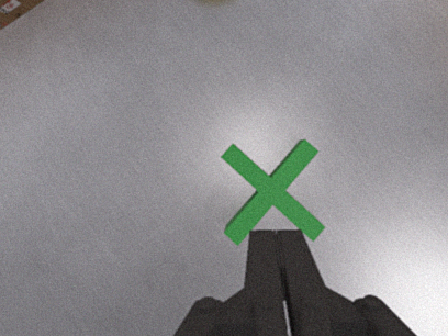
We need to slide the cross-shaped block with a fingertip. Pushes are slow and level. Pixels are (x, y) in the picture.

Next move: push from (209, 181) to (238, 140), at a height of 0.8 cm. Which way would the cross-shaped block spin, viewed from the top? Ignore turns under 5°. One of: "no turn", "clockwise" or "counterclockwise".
clockwise

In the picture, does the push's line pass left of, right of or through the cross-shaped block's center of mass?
Left of it

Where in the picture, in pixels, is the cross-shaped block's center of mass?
(270, 189)

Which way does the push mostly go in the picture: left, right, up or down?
up
